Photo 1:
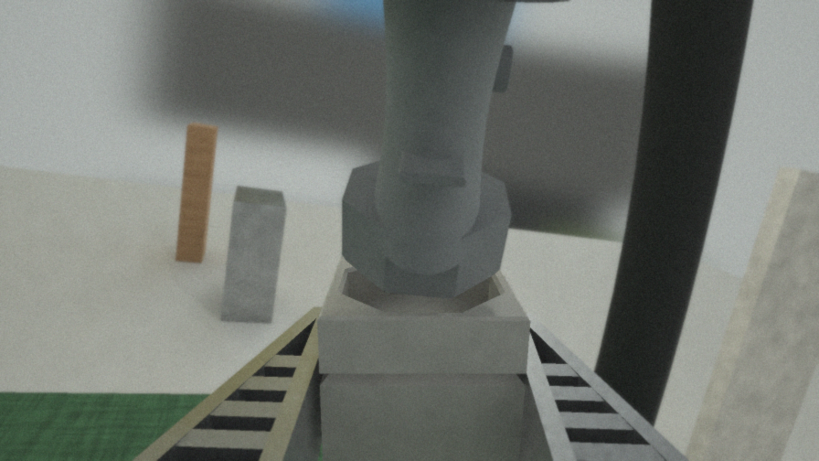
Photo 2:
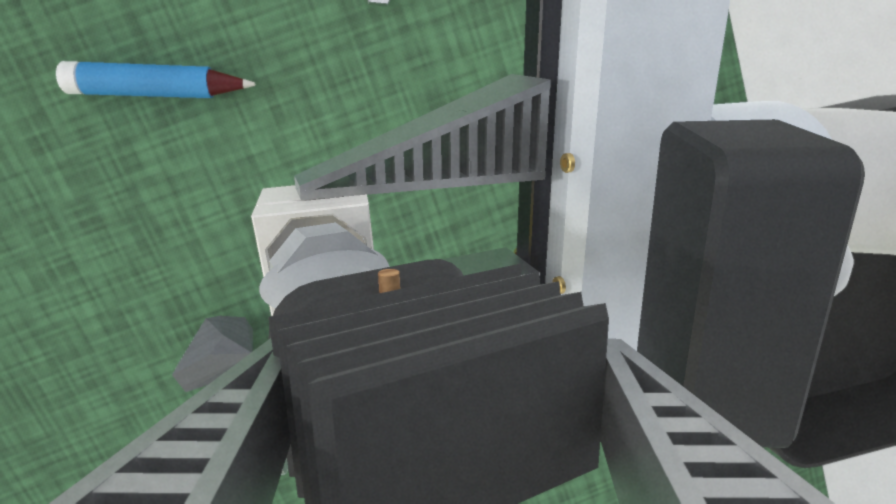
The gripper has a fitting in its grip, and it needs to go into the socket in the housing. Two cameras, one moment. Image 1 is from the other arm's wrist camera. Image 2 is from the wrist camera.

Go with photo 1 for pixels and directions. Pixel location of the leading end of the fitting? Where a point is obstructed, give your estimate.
(421, 249)

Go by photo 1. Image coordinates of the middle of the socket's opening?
(420, 280)

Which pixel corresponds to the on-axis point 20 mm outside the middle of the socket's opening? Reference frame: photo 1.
(422, 136)

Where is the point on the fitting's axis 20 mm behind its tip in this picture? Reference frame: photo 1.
(436, 111)

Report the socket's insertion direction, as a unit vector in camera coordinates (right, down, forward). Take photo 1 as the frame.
[-0.01, 0.97, 0.26]

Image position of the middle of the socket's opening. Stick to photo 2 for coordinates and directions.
(319, 262)

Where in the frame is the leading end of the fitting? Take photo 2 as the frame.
(318, 270)

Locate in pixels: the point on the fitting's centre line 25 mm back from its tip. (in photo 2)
(357, 309)

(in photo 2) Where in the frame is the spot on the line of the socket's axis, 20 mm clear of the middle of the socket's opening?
(316, 302)

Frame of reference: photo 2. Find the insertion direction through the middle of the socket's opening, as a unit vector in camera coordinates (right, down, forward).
[-0.19, -0.37, 0.91]

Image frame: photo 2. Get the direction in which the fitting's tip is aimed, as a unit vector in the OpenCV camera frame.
[-0.48, -0.26, 0.84]

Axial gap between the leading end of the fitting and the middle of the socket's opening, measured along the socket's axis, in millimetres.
4 mm

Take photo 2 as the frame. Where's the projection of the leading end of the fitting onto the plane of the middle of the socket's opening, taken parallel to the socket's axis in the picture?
(319, 262)

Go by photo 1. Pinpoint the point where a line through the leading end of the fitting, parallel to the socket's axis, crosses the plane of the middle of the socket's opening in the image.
(420, 280)

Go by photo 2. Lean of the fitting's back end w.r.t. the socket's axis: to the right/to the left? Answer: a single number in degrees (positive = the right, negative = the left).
17

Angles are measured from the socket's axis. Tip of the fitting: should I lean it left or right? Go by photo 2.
Right.

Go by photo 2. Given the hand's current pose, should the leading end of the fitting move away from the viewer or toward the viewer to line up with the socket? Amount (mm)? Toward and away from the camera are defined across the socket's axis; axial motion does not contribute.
0 mm

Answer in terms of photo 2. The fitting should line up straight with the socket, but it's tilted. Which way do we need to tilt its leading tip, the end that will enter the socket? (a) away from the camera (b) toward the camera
b

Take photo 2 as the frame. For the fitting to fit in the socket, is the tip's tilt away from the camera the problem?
Yes

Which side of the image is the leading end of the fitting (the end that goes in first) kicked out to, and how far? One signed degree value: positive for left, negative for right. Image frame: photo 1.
4°

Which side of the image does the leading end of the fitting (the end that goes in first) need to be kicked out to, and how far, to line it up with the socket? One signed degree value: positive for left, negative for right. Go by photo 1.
-4°

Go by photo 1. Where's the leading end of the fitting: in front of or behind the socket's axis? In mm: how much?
0 mm
